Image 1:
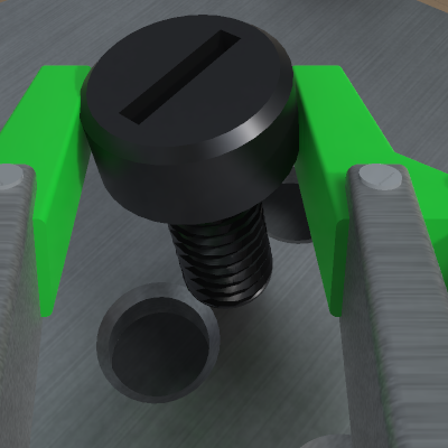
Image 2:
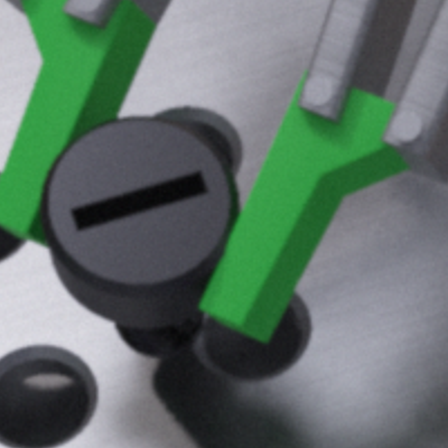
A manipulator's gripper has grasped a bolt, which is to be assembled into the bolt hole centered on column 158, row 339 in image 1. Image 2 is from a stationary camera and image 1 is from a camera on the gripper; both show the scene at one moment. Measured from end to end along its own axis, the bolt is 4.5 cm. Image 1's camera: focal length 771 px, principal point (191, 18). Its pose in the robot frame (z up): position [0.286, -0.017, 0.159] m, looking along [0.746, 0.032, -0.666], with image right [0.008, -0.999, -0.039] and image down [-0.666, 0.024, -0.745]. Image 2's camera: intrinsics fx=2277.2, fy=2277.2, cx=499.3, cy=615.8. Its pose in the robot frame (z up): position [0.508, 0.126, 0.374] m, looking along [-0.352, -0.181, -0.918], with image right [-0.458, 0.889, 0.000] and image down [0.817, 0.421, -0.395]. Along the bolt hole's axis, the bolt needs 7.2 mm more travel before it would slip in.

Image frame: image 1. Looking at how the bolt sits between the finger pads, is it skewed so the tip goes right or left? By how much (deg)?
Right, 10°
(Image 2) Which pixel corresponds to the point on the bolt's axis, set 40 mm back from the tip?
(142, 216)
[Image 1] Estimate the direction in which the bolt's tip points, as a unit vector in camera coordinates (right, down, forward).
[0.17, 0.79, 0.59]
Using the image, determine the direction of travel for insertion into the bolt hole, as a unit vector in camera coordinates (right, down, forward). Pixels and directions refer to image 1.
[0.04, 0.75, 0.67]
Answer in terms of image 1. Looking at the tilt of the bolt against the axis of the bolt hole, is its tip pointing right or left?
Right
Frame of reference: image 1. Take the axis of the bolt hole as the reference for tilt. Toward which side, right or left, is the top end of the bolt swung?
left
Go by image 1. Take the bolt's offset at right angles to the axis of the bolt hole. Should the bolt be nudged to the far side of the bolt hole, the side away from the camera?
No
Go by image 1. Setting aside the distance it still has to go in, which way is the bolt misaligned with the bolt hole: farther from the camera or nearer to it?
Farther
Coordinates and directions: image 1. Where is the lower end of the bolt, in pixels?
(228, 270)
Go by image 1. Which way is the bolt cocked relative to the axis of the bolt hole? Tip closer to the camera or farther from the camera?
Closer
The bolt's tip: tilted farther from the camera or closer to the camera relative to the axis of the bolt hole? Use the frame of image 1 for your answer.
Closer
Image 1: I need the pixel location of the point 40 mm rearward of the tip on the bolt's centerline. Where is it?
(188, 102)
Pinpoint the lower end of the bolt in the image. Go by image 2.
(159, 317)
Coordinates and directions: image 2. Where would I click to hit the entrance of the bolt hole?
(251, 328)
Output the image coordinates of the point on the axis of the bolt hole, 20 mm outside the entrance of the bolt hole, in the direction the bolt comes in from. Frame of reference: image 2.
(239, 267)
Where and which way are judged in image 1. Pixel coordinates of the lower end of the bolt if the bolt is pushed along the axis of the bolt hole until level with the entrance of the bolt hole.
(228, 291)
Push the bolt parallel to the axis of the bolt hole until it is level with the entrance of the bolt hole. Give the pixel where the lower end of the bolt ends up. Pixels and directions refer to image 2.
(164, 338)
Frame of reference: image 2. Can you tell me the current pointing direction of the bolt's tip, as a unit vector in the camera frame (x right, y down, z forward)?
[-0.08, 0.26, 0.96]
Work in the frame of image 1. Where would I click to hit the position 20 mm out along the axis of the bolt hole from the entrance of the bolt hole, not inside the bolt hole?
(149, 278)
